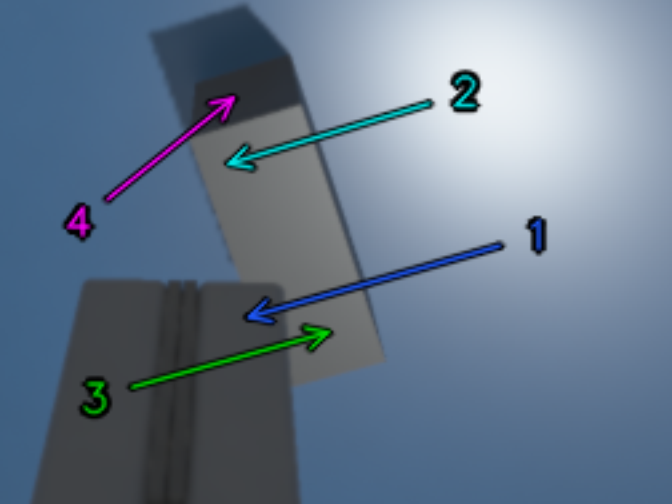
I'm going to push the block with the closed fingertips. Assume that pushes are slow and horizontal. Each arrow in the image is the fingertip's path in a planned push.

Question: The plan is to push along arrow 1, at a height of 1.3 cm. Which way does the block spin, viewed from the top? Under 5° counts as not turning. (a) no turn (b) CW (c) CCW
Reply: b
